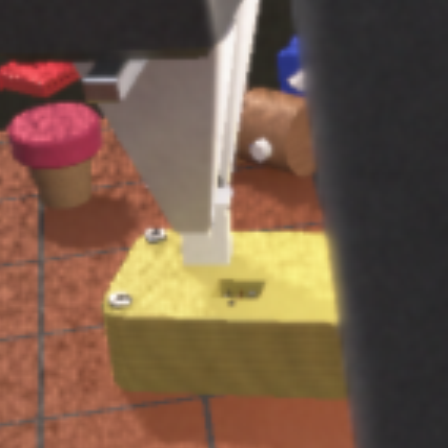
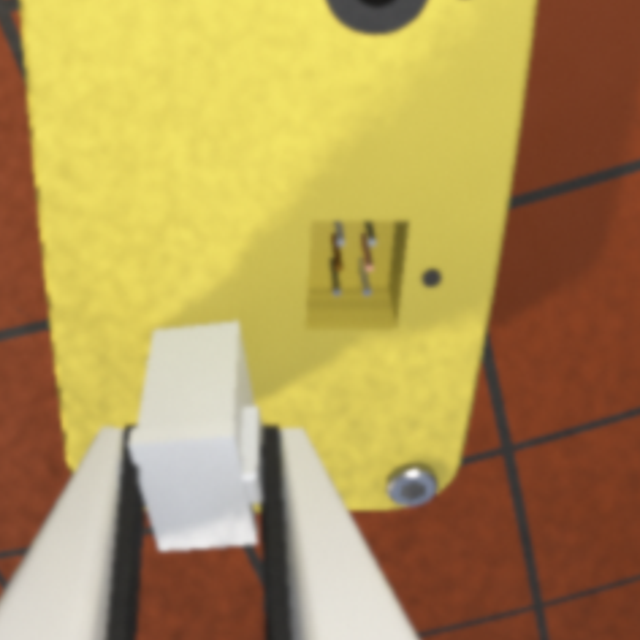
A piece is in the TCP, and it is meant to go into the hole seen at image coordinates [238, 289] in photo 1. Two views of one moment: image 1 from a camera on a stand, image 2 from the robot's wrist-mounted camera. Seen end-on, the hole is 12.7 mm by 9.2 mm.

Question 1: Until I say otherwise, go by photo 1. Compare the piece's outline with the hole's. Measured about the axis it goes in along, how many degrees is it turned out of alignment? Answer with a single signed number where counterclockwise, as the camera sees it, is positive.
+9 degrees
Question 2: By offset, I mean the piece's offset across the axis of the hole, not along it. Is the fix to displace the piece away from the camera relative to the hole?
No
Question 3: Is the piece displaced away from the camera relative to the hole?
Yes
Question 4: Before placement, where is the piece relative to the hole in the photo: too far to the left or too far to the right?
It's too far to the left.
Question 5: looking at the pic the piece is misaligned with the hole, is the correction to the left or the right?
to the right
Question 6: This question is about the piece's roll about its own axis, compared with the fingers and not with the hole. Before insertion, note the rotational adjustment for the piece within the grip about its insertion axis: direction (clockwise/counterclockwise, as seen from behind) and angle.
Clockwise, 9°
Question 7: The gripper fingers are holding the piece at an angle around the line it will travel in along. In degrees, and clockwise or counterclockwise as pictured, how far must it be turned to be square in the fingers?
9 degrees, clockwise
